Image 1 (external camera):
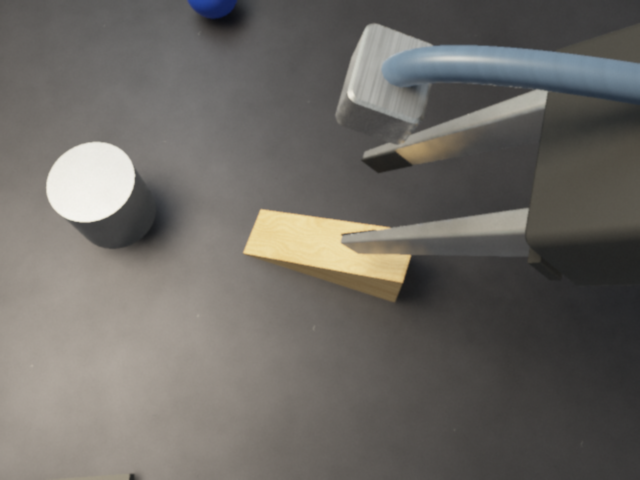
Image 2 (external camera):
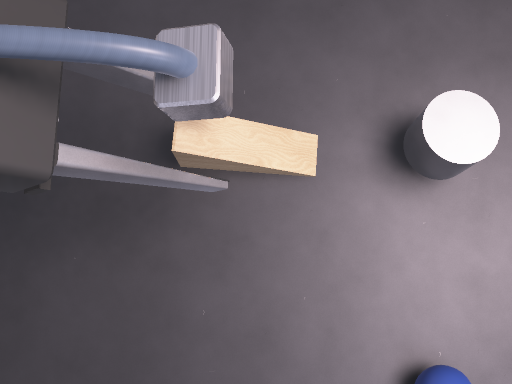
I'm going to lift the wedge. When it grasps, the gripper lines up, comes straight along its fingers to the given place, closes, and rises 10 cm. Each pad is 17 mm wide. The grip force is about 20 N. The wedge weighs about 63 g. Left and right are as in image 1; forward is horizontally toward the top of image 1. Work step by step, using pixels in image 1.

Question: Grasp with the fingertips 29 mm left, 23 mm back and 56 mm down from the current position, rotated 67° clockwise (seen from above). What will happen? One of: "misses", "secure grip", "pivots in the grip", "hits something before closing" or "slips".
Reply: Open fingertips: (278, 271) and (350, 261)
Their height above the table: 12 mm
Way in: a finger hits the wedge at (364, 275).
Answer: hits something before closing
